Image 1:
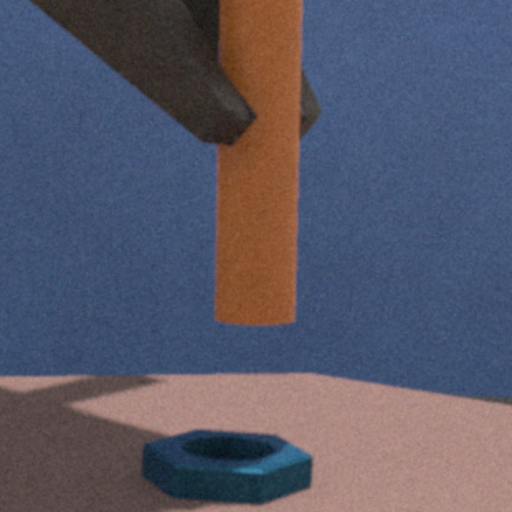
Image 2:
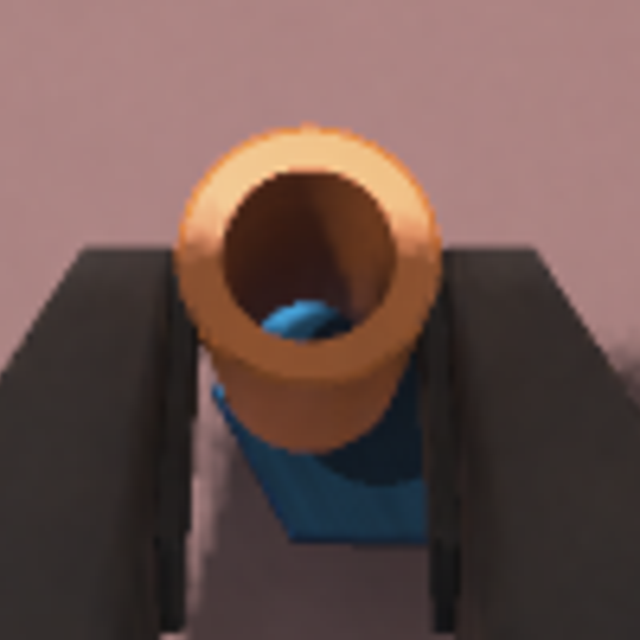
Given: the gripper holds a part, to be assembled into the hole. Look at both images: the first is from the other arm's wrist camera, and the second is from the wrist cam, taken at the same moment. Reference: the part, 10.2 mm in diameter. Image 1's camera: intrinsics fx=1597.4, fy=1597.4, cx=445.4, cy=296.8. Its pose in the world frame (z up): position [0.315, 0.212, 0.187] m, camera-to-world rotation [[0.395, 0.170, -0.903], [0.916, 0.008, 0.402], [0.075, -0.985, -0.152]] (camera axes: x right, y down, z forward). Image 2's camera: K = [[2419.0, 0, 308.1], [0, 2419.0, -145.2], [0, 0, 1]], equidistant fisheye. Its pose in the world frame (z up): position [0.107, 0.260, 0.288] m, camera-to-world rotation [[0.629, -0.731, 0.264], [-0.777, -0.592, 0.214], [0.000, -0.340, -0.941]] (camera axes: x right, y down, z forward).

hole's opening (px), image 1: [228, 448]
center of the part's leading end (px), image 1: [254, 319]
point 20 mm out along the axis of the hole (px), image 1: [236, 292]
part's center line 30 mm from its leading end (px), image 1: [259, 82]
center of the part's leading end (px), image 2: [308, 362]
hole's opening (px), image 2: [381, 394]
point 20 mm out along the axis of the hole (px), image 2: [392, 349]
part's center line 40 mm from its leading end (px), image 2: [308, 272]
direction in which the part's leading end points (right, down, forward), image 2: [0.00, 0.30, 0.95]
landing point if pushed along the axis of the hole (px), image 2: [308, 397]
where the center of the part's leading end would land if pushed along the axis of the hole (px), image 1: [247, 441]
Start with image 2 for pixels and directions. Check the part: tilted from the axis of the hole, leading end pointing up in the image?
yes
